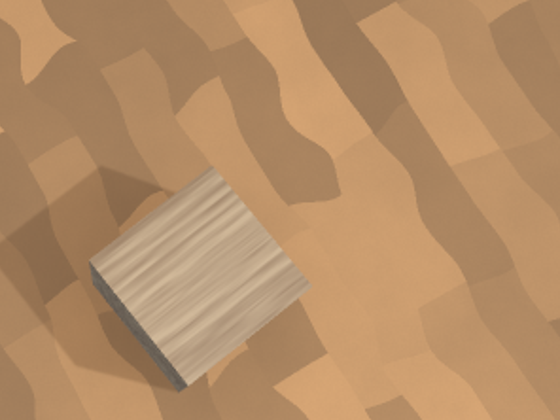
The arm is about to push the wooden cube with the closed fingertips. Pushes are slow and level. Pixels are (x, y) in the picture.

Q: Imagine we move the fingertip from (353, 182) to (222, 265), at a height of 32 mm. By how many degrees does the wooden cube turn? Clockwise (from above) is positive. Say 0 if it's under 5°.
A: 0

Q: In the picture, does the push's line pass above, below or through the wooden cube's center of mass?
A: Through it
